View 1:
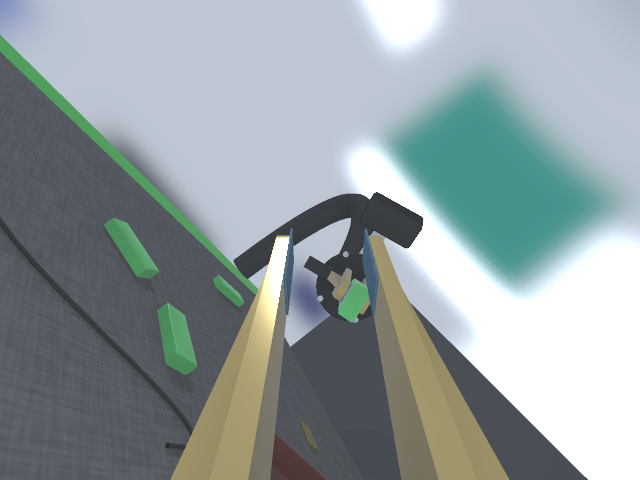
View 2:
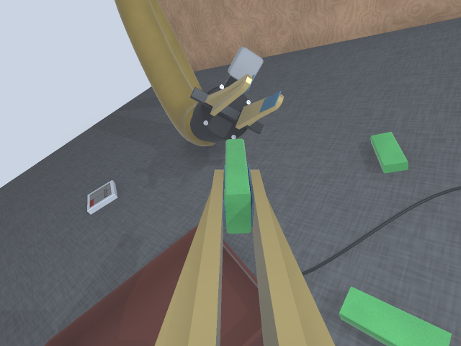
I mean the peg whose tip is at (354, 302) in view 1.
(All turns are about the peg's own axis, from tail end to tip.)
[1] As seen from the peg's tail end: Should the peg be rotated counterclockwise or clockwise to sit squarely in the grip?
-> Clockwise
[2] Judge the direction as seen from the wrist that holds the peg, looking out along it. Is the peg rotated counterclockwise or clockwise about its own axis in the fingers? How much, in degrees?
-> 3° counterclockwise
